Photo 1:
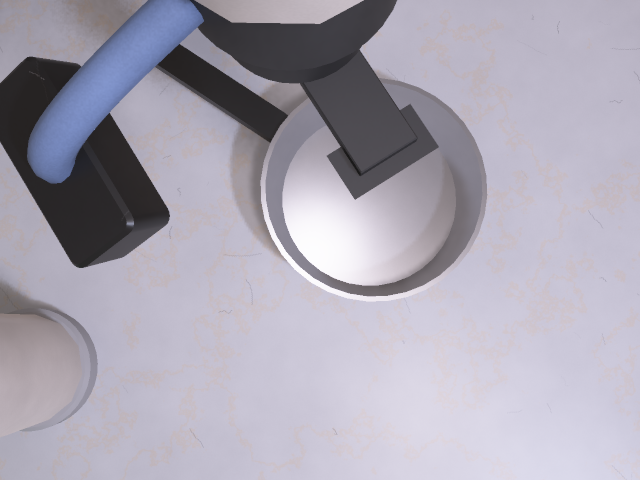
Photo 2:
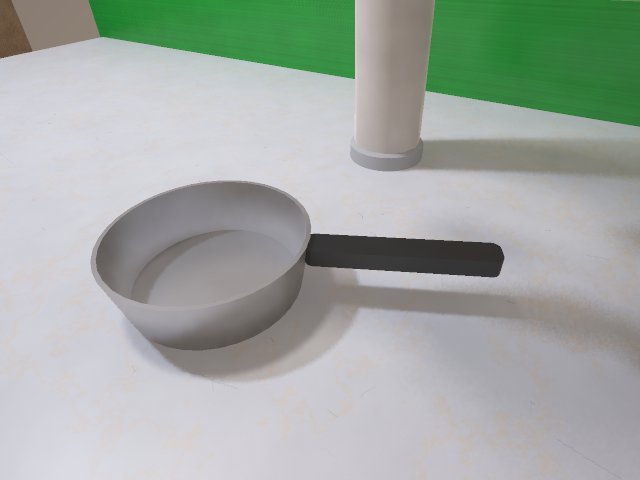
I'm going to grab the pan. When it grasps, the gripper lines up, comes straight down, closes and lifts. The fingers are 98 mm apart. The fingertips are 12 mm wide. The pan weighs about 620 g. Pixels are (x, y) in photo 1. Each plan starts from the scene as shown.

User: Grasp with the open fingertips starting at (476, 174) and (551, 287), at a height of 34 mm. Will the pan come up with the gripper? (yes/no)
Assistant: no

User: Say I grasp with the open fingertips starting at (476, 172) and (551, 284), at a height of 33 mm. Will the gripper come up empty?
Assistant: Yes.

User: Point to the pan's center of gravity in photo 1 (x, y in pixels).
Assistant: (360, 189)
